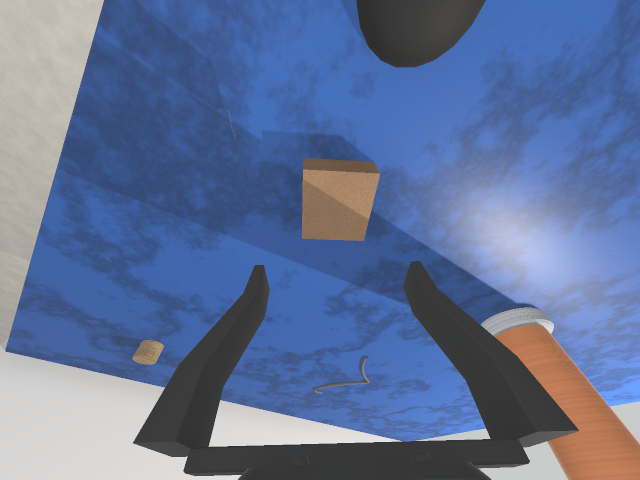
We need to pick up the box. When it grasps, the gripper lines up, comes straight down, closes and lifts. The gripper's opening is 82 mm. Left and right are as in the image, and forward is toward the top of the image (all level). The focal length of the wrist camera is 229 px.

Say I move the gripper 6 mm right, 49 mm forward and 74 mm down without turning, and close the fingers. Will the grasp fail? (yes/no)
yes
